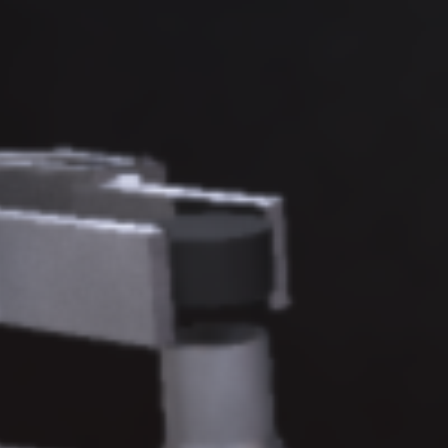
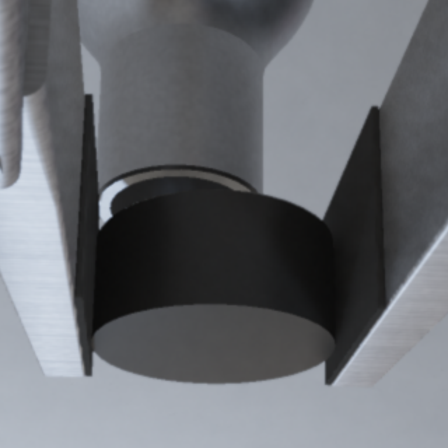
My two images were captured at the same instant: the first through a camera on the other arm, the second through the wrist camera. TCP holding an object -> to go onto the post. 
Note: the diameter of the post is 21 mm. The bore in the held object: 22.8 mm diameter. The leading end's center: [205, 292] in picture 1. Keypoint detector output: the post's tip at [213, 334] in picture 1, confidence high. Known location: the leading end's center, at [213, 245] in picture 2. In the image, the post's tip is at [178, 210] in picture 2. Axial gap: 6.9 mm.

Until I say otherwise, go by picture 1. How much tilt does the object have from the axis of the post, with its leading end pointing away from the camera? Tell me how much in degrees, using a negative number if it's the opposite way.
0.0
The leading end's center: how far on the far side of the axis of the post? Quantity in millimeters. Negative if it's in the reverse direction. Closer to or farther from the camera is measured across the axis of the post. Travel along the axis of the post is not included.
6.5
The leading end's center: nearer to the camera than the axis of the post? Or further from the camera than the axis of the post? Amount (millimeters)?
further, 6.5 mm
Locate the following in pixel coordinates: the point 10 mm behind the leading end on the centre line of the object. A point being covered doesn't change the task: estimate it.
[202, 241]
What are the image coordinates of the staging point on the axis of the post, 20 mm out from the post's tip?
[207, 231]
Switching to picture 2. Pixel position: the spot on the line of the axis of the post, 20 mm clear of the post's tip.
[174, 363]
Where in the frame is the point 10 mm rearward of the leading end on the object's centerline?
[212, 325]
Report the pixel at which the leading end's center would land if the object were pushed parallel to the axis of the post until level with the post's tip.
[214, 192]
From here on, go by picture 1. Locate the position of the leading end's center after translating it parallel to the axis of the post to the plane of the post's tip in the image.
[207, 326]
